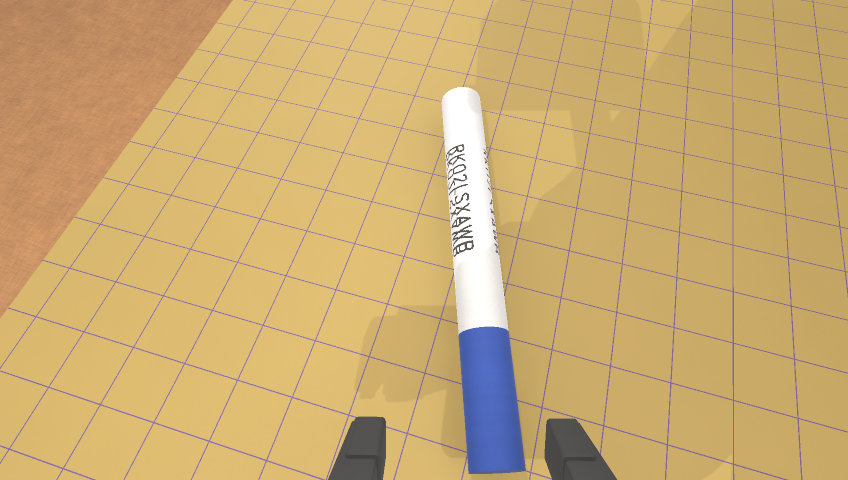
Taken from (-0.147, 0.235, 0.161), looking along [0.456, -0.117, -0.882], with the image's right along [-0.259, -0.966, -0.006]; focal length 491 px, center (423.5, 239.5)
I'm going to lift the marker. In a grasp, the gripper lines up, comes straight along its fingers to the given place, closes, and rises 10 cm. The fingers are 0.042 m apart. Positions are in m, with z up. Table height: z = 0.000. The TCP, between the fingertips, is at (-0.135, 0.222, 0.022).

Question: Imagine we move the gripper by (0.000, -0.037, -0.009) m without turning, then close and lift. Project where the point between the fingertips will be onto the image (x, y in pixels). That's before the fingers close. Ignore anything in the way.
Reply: (584, 406)

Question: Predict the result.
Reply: A finger hits the marker on the way in.

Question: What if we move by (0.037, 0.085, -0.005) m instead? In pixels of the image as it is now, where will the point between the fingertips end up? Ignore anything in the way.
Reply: (143, 390)

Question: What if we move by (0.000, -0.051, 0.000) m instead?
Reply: (642, 386)
